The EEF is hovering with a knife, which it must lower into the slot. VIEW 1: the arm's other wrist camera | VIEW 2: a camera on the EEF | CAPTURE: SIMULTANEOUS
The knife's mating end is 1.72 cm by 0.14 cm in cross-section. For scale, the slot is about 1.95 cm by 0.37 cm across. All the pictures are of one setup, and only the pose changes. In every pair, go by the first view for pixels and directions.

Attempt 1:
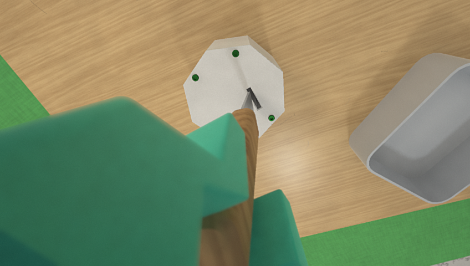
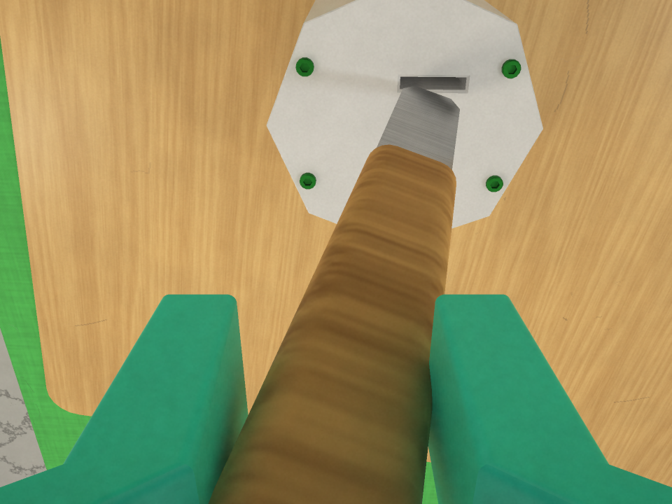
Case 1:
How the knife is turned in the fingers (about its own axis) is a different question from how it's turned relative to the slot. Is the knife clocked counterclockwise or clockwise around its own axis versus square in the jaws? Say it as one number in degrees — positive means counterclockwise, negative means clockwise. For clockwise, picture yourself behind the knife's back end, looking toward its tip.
-17

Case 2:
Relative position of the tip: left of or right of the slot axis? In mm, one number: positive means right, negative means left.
-2.3

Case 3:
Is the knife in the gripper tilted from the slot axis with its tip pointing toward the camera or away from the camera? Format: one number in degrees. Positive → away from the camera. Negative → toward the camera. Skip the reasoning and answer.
9

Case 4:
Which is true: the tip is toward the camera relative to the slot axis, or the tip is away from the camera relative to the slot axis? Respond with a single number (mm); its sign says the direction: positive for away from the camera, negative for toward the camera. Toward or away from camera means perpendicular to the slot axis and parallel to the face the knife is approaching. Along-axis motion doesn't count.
0.7

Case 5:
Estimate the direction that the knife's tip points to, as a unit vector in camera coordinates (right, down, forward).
[0.12, -0.33, 0.93]

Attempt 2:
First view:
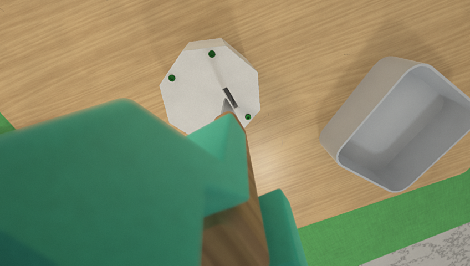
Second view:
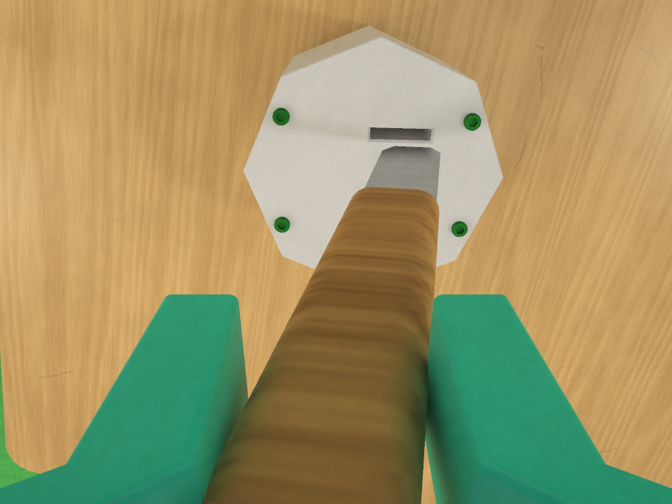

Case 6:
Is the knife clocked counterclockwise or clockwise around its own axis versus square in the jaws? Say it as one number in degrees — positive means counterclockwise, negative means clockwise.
0

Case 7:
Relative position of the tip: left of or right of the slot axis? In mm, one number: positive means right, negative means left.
-1.6

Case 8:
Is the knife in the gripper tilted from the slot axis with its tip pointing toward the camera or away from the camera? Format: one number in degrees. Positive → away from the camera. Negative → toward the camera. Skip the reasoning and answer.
10

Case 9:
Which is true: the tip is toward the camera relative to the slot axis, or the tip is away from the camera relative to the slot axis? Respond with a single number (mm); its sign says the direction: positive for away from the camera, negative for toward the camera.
3.8

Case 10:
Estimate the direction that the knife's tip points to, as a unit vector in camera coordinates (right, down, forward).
[-0.01, -0.30, 0.95]
